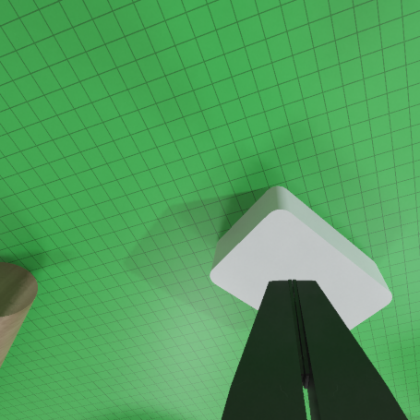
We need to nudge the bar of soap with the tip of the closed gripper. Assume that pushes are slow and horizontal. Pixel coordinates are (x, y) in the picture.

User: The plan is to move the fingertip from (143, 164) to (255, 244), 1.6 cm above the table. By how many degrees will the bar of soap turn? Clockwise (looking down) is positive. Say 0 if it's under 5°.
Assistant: 0
